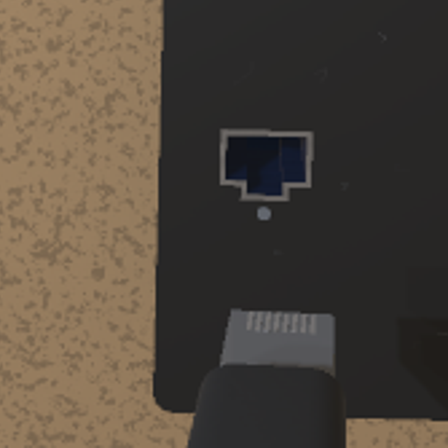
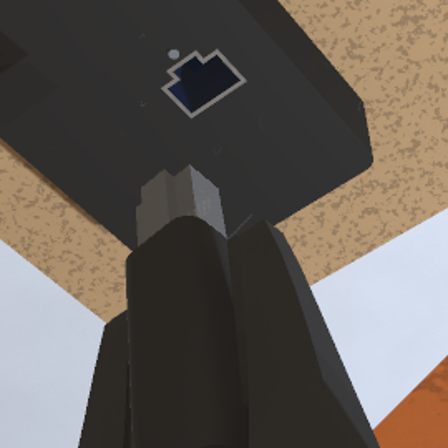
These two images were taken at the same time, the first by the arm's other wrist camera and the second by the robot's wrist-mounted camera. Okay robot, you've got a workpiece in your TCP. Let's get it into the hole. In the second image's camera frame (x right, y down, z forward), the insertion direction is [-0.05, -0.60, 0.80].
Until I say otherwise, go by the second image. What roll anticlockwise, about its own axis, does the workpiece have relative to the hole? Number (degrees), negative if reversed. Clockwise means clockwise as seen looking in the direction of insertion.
3
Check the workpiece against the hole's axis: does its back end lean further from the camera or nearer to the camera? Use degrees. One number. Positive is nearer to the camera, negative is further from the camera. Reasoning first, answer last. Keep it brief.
Tip at [177, 197]
30 mm back along its center line: [191, 331]
If it were straight, that would be at [164, 335]
The difference has a component of 4.8 px nearer to the camera
At about 5.25 px/mm, that's 4.8 / 5.25 = 0.9 mm
Its back end leans asin(0.9 / 30) = 2° that way, so its tip points further from the camera
Answer: 2
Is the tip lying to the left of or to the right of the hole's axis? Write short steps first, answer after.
Tip at [177, 197], hole at [203, 84]
Gap along the axis ≈ 36.9 mm
Pushed straight in, it lands at [187, 75]
Its miss has a component of 16.6 px to the left
Scale that way ≈ 5.34 px/mm
Offset = 16.6 / 5.34 = 3.1 mm
Answer: Left
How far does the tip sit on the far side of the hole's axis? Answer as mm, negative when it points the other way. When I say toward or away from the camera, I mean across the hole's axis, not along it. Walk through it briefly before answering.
The second image: tip at [177, 197], hole at [203, 84]
The first image: tip at [282, 339], hole at [266, 158]
Let g be the gap along the axis, d the offset away from the second image's camera, and s the offset to the right in the second image
s ≈ -3.1 mm
In the second image it looks 18.0 mm out along the axis: 0.53 g + 0.85 d + 0.01 s = 18.0
In the first image it looks 19.3 mm out along the axis: 0.44 g - 0.59 d - 0.68 s = 19.3
Solving: g = 36.8 mm, d = -1.7 mm
Answer: -1.7
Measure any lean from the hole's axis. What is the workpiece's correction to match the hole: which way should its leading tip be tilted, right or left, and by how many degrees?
Right, 7 degrees
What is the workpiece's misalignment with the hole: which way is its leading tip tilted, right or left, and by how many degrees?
Left, 7 degrees
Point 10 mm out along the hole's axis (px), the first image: [267, 192]
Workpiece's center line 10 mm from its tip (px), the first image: [276, 396]
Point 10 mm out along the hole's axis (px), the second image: [202, 113]
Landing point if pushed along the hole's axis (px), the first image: [272, 179]
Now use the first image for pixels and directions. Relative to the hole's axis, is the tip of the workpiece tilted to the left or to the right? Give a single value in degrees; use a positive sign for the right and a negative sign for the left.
6
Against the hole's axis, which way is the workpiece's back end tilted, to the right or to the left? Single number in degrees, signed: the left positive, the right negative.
6
